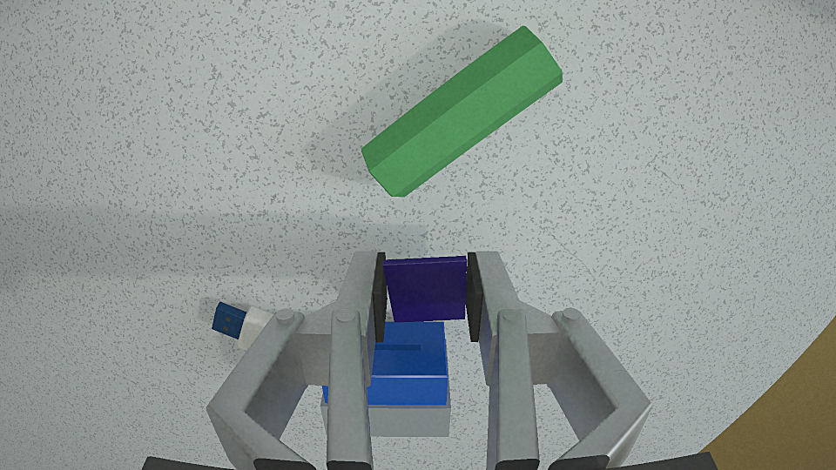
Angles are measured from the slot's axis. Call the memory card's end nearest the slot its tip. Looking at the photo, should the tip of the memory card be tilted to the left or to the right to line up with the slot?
To the left.
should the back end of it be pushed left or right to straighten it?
right
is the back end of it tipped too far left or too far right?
left
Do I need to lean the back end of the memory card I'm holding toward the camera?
No.
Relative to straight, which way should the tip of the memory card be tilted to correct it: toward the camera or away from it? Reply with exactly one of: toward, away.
toward
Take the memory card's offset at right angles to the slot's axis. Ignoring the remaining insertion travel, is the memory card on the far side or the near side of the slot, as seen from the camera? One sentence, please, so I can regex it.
It is on the far side.
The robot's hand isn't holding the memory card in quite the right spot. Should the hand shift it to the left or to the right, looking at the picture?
It should shift it to the left.
